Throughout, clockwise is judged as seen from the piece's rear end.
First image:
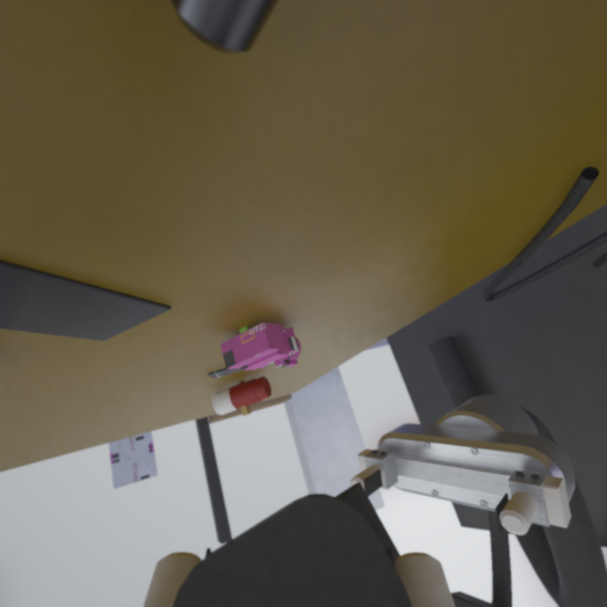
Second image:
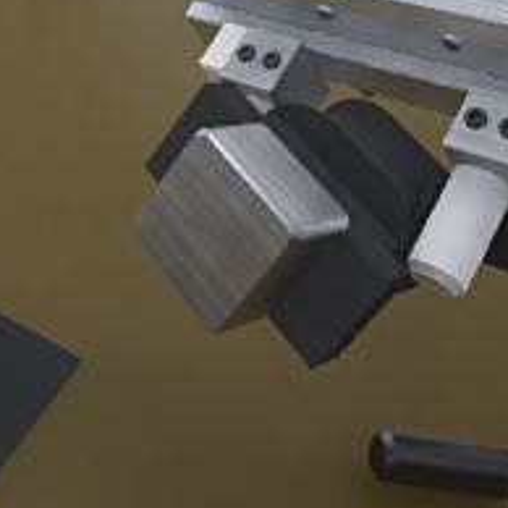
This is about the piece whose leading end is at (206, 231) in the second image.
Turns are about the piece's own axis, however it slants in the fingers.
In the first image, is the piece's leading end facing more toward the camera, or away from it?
Away
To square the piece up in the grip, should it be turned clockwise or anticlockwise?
Clockwise
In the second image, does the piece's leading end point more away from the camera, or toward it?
Toward
